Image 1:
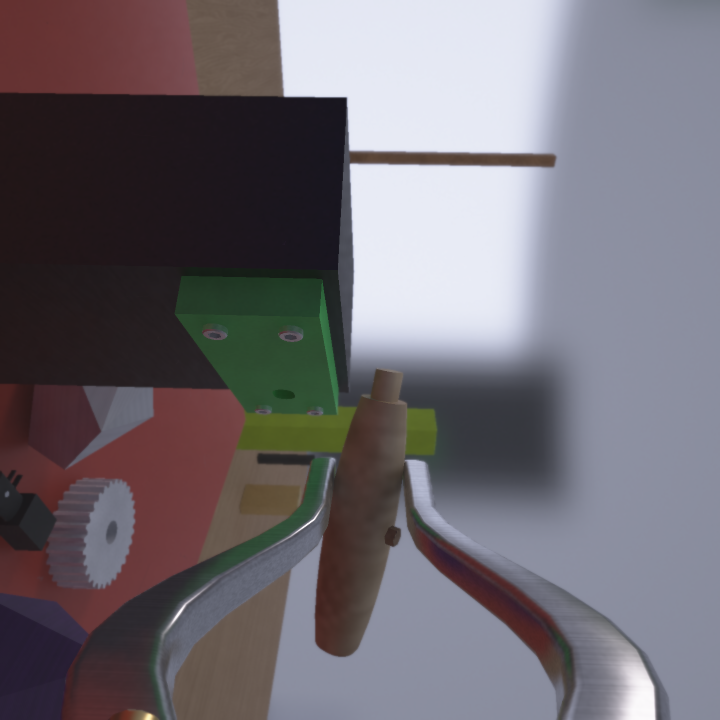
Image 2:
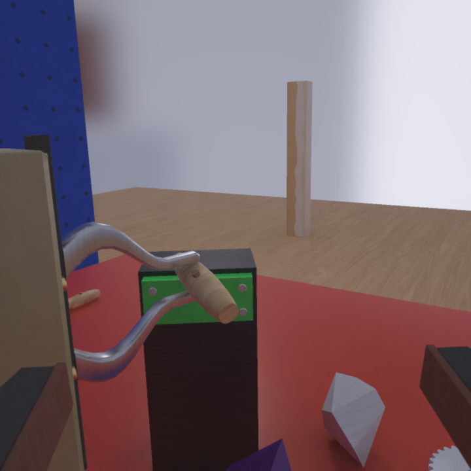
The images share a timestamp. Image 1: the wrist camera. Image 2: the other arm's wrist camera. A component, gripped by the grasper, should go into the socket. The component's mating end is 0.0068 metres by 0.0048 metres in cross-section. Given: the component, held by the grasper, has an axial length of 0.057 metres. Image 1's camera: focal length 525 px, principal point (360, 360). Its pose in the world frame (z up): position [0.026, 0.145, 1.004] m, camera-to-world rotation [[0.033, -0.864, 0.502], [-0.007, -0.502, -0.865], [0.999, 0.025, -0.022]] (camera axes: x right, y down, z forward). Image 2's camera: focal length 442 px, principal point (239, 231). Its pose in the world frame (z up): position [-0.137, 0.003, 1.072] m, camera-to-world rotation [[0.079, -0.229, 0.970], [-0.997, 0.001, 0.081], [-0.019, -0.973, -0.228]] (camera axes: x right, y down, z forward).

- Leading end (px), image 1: (389, 370)
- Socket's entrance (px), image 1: (283, 394)
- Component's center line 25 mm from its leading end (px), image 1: (366, 491)
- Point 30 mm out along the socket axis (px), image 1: (272, 524)
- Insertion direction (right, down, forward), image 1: [0.03, -0.92, 0.38]
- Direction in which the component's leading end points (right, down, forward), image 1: [0.19, -0.98, -0.06]
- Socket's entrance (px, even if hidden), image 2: (221, 299)
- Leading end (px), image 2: (177, 257)
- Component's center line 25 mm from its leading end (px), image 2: (196, 279)
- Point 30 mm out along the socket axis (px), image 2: (223, 324)
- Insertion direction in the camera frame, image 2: [-0.06, -0.23, 0.97]
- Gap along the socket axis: 0.0018 m
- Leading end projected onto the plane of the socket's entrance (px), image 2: (177, 256)
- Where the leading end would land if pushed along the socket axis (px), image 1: (389, 362)
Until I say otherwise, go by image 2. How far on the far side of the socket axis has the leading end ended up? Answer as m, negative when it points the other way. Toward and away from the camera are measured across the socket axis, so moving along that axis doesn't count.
-0.0216
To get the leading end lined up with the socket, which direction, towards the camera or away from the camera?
Away
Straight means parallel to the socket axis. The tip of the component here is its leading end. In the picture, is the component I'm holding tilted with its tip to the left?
Yes
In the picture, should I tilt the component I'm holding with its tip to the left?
No
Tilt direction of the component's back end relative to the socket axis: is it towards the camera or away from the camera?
Away
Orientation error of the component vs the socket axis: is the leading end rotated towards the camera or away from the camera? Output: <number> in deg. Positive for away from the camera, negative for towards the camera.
-7
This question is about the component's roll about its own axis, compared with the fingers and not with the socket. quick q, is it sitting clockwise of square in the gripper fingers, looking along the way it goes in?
no
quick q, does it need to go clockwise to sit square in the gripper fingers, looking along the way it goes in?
yes
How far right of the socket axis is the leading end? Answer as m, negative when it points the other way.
-0.0253
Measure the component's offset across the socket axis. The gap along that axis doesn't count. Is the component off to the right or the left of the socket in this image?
The left
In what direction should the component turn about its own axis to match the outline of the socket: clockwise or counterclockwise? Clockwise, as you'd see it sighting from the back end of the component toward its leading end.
Clockwise
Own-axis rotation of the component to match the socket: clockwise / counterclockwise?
Clockwise
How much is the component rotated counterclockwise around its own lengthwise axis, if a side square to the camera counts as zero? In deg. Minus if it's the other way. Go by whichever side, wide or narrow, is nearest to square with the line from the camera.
-11
